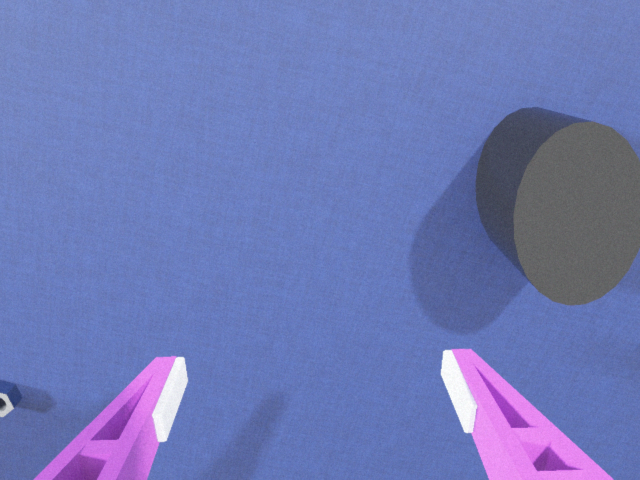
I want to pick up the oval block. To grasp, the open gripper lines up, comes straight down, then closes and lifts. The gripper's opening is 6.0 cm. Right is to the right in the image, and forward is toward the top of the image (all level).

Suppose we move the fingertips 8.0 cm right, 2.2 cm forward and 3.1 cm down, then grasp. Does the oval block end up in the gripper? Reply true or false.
false
